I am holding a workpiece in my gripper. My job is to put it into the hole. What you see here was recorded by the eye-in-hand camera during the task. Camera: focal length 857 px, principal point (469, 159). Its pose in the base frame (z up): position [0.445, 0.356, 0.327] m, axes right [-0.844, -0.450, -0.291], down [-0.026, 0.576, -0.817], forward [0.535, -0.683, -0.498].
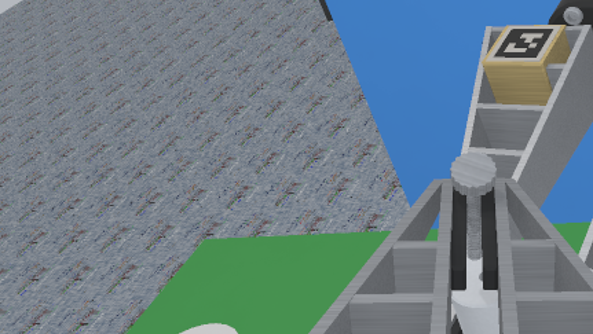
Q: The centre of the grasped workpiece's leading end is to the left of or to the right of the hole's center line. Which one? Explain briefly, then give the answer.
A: Tip at (474, 253), hole at (488, 275)
Gap along the axis ≈ 6.3 mm
Pushed straight in, it lands at (483, 280)
Its miss has a component of 5.7 px left
Scale that way ≈ 5.54 px/mm
Offset = 5.7 / 5.54 = 1.0 mm
So: left
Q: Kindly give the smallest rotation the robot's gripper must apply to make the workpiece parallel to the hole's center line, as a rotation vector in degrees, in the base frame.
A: [9, 20, 0]
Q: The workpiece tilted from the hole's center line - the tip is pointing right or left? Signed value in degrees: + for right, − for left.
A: -10
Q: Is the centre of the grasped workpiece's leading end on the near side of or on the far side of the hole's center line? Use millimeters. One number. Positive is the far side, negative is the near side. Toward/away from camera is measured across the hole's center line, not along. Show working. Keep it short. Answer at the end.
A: Tip at (474, 253), hole at (488, 275)
Gap along the axis ≈ 6.3 mm
Pushed straight in, it lands at (483, 280)
Its miss has a component of 2.8 px to the near side
Scale that way ≈ 3.57 px/mm
Offset = 2.8 / 3.57 = 0.8 mm
So: -0.8
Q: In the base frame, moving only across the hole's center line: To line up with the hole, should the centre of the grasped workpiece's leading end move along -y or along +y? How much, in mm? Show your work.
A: Move right ≈ 1.0 mm, along [-0.78, -0.62, -0.03]
Move to the far side ≈ 0.8 mm, along [0.62, -0.78, 0.04]
y: 1.0 × -0.62 + 0.8 × -0.78 = -1.2 mm
So: 1.2 mm -y
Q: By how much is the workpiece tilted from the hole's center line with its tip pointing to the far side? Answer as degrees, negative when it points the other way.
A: 20
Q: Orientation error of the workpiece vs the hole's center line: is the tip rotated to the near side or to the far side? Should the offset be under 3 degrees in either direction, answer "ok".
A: far side
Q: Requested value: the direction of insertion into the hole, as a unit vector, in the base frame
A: [0.05, -0.01, -1.00]
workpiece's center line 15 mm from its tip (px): (474, 203)
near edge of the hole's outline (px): (490, 281)
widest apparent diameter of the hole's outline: 19 px
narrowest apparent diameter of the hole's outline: 12 px
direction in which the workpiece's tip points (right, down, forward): [0.01, 0.63, 0.77]
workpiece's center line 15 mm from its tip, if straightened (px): (452, 186)
